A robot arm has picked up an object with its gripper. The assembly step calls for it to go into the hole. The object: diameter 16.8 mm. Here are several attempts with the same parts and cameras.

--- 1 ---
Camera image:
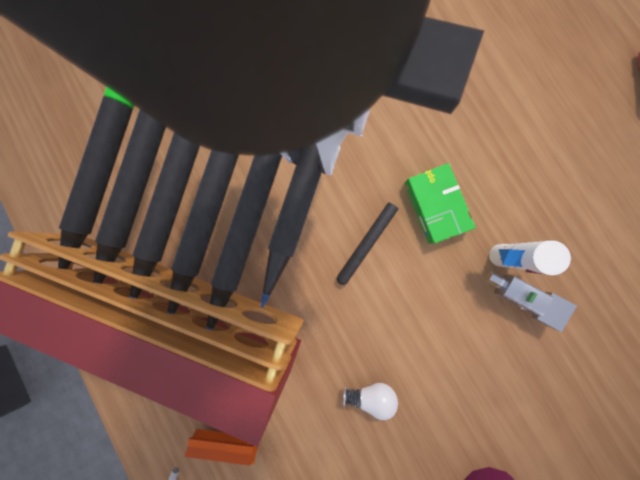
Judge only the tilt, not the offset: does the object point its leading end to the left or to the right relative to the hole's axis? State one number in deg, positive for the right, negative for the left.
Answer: 0
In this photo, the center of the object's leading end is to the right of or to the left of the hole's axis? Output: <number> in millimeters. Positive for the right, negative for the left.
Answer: -0.4
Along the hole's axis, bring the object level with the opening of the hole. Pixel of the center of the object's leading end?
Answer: [258, 316]

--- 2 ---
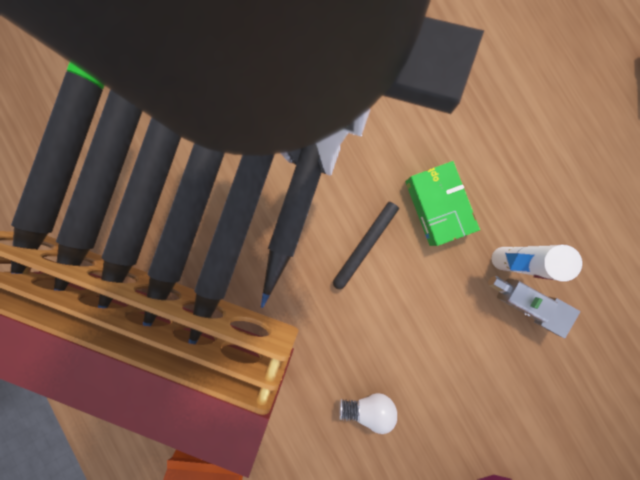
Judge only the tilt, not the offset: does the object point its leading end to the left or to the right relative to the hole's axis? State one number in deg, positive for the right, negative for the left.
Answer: 1
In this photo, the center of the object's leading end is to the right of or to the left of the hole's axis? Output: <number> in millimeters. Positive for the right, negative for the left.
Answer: 2.6
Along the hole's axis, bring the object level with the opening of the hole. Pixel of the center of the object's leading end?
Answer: [258, 318]

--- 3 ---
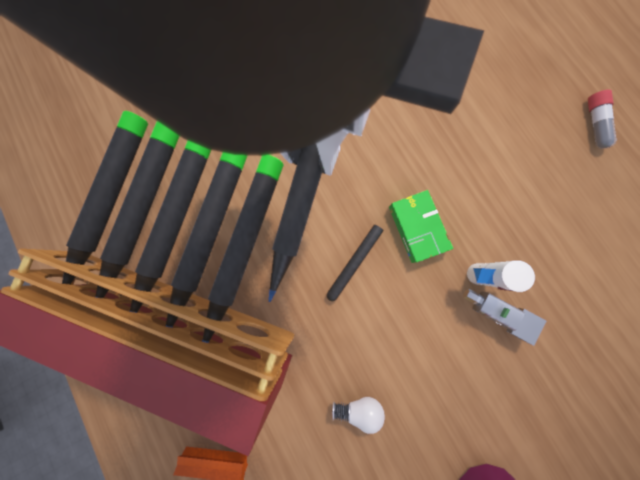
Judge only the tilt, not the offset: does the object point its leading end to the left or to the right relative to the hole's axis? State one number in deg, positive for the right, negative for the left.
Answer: 3
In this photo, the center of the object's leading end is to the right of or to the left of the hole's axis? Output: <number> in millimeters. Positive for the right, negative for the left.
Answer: 4.0
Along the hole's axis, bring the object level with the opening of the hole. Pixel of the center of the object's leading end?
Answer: [258, 331]

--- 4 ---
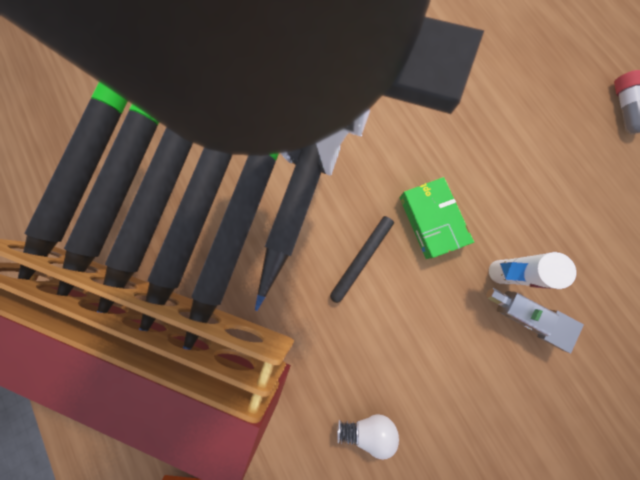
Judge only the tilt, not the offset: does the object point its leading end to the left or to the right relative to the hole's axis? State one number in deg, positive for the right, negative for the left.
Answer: 0
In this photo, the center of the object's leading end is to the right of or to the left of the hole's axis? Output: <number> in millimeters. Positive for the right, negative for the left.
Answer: 1.3
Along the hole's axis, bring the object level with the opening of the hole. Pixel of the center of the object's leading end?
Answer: [247, 332]

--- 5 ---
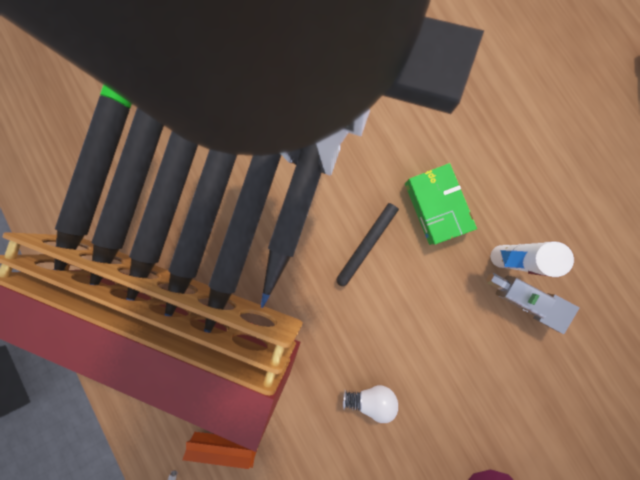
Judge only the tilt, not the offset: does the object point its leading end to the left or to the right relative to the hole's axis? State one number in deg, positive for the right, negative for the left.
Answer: 0
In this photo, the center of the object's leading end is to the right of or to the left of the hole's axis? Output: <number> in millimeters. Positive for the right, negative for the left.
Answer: 0.0
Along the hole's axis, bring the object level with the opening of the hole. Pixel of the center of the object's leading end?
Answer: [258, 317]
